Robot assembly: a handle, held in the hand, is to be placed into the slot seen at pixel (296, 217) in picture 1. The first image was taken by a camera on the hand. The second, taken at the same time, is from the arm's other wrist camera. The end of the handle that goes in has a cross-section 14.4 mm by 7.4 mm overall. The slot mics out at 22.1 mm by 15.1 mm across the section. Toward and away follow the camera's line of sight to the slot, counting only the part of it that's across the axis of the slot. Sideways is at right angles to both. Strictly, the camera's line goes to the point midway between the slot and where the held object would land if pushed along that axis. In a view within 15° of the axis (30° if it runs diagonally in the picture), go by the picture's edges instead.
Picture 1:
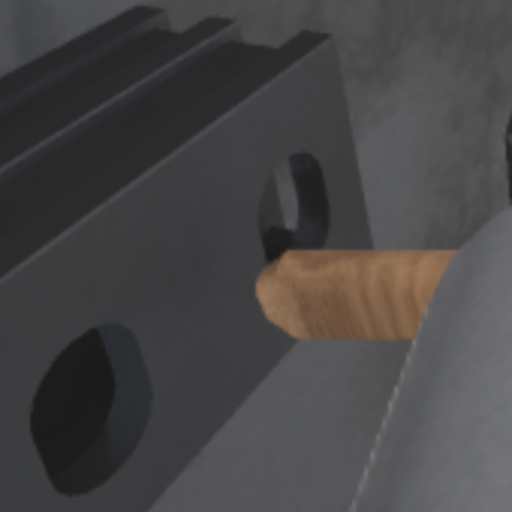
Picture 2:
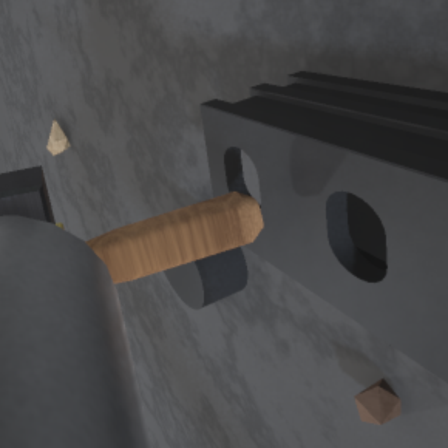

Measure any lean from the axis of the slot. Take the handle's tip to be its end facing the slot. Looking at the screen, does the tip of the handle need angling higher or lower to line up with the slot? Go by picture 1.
Higher

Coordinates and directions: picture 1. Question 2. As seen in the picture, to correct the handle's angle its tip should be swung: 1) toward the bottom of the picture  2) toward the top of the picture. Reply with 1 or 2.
2

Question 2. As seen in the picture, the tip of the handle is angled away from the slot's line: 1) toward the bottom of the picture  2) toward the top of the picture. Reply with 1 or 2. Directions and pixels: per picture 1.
1

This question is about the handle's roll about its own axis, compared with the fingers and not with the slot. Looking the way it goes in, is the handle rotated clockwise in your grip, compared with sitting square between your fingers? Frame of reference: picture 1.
No

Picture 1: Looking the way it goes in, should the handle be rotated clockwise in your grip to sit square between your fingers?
Yes

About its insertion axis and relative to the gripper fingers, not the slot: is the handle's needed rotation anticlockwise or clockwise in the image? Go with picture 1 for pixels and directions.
clockwise

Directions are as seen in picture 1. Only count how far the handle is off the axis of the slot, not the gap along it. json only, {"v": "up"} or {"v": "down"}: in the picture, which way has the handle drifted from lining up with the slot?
{"v": "down"}

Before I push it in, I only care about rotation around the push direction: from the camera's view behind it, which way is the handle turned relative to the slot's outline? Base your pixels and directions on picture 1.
Counterclockwise

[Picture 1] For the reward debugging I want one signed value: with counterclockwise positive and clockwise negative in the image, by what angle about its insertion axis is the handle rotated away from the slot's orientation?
7°

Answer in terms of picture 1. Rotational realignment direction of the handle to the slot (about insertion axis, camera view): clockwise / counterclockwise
clockwise

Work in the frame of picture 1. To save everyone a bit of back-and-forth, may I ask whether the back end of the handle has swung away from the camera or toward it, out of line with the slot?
Away

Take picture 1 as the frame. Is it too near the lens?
Yes
